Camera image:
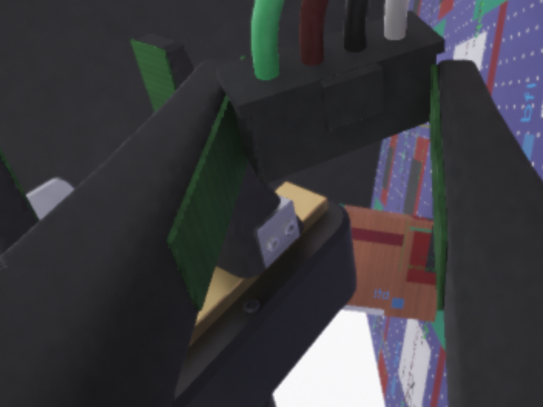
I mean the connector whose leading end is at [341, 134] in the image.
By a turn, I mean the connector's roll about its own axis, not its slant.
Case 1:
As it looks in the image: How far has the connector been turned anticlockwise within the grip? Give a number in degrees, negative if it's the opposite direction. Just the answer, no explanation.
31

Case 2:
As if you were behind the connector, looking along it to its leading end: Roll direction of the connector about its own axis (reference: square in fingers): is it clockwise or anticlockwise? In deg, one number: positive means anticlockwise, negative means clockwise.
31

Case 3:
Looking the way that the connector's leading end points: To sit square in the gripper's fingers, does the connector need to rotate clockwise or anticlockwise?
clockwise
